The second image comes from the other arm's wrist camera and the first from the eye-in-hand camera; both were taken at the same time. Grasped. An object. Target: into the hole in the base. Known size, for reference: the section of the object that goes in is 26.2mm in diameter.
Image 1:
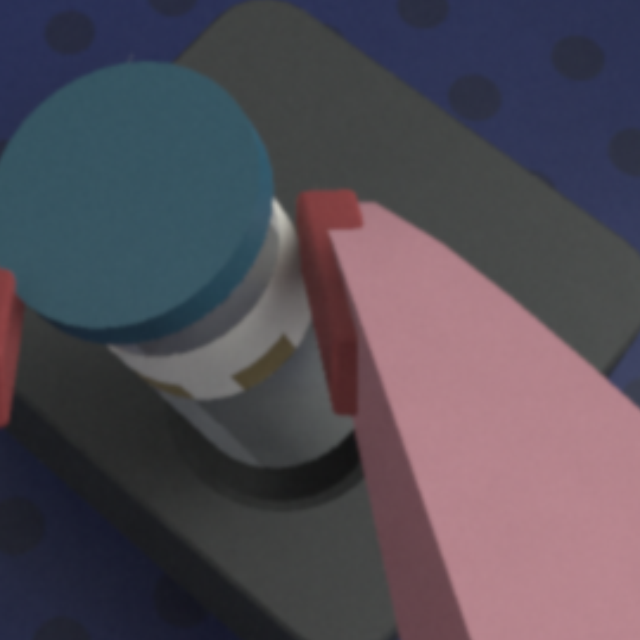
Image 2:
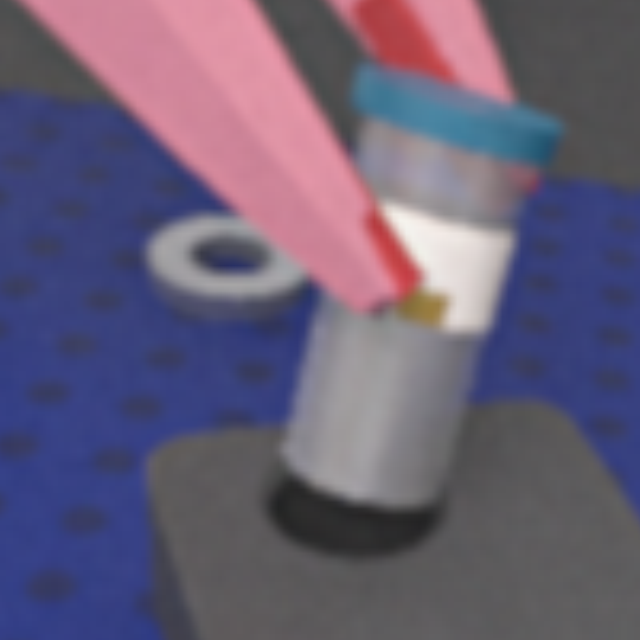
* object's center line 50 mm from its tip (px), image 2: (440, 176)
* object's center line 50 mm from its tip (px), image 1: (157, 234)
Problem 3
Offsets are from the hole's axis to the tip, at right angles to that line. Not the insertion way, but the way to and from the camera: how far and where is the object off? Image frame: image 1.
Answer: 1.4 mm too far from the camera
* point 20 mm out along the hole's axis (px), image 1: (285, 350)
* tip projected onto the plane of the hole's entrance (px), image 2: (359, 502)
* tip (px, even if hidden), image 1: (281, 377)
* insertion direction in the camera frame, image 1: [0.05, 0.44, 0.90]
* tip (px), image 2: (361, 476)
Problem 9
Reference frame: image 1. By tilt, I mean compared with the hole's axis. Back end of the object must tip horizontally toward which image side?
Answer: Right
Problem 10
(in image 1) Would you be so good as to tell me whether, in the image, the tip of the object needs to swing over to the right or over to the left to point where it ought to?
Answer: It needs to swing 19° over to the left.
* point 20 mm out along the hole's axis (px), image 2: (360, 398)
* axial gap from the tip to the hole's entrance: 5.4 mm
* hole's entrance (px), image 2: (354, 498)
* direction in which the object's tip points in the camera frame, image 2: [-0.28, 0.87, 0.41]
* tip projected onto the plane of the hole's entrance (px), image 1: (280, 389)
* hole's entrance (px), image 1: (278, 398)
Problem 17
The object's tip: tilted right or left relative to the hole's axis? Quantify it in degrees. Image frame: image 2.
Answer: left, 10°
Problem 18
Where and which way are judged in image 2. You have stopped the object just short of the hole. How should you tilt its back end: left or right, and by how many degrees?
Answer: Left, 10°
